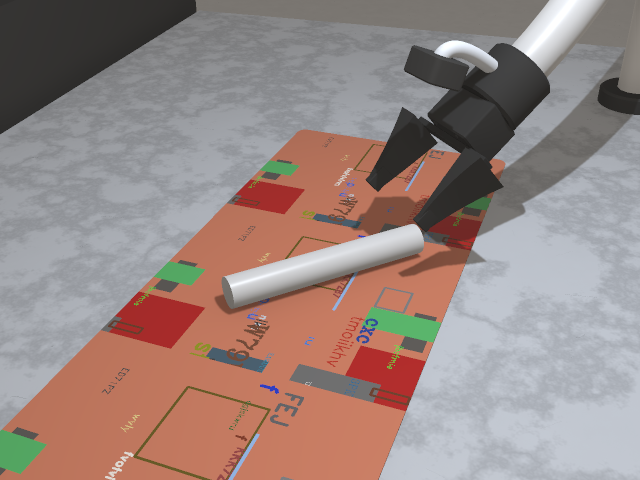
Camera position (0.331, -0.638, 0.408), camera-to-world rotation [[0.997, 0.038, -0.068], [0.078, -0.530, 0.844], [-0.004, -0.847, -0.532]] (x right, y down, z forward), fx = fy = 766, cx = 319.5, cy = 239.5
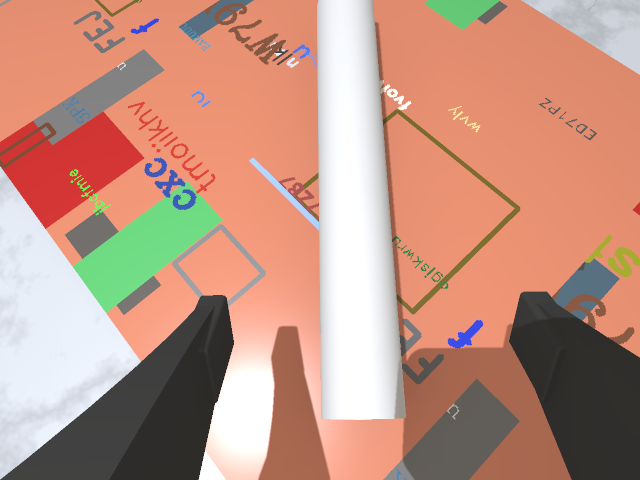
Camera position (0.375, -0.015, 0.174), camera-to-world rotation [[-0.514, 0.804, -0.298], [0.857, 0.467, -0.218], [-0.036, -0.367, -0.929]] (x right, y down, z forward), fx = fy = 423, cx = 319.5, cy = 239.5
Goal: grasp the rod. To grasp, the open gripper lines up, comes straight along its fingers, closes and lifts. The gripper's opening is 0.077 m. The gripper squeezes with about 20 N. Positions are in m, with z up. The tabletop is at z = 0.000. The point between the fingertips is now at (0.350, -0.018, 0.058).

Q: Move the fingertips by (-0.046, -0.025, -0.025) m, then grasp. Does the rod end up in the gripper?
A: No.

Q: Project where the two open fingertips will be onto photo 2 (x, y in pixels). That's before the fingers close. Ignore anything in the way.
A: (262, 193) and (468, 189)

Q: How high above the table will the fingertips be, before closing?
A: 0.033 m

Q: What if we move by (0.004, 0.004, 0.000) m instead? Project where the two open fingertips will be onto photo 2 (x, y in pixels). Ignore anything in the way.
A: (233, 341) and (521, 338)

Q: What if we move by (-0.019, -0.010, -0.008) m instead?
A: (245, 257) and (495, 253)

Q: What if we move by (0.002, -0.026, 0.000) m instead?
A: (154, 281) and (423, 277)

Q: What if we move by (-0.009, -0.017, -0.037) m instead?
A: (231, 294) and (440, 291)

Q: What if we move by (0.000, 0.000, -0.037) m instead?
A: (254, 339) and (473, 338)

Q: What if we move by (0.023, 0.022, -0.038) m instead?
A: (270, 436) and (505, 436)

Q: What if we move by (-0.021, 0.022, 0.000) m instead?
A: (338, 294) and (619, 291)
